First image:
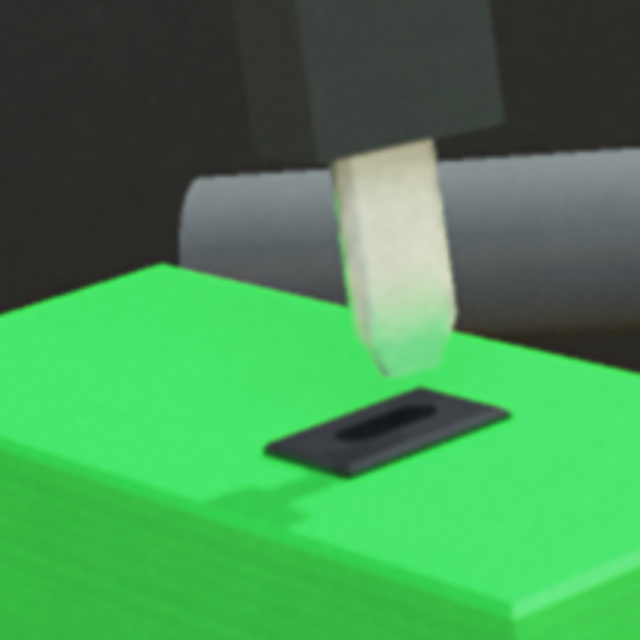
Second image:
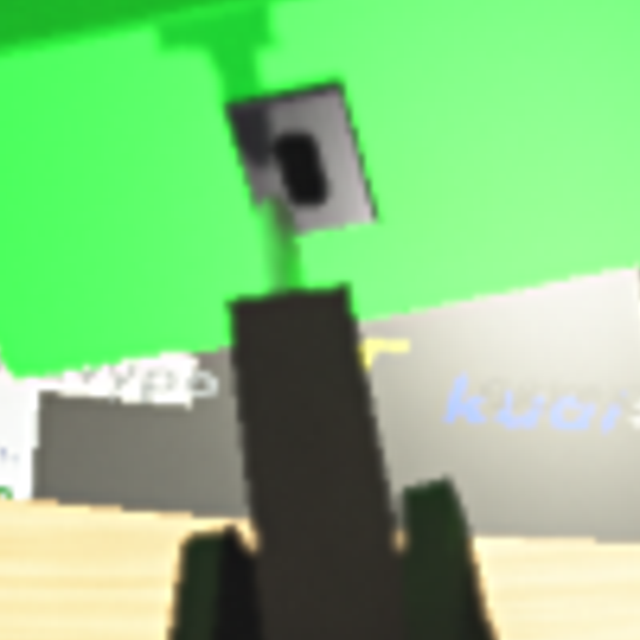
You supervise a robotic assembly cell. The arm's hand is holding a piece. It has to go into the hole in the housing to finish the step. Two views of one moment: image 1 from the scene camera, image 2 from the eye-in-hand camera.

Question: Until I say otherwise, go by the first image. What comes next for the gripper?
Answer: Tilt the piece's back end 5° to the near side, pivoting on its tip. Twist it 8° counterclockwise, as seen from its back end. Move the piece 2.1 mm left and 1.5 mm to the far side. Then guide it straight in.
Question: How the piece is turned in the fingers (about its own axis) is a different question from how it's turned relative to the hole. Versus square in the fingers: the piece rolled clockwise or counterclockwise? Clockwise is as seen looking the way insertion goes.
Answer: clockwise
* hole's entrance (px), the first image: [386, 422]
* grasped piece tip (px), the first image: [411, 370]
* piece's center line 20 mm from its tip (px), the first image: [370, 70]
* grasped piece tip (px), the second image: [274, 215]
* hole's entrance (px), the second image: [302, 170]
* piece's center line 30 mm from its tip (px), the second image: [320, 523]
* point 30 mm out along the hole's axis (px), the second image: [317, 460]
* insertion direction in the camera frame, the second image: [-0.07, -0.52, 0.85]
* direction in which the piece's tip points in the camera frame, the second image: [-0.14, -0.53, 0.83]
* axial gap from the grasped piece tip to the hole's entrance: 3.8 mm
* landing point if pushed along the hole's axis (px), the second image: [273, 183]
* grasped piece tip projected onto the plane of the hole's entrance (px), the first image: [418, 426]
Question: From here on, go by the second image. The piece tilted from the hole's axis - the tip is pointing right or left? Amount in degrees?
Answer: left, 4°
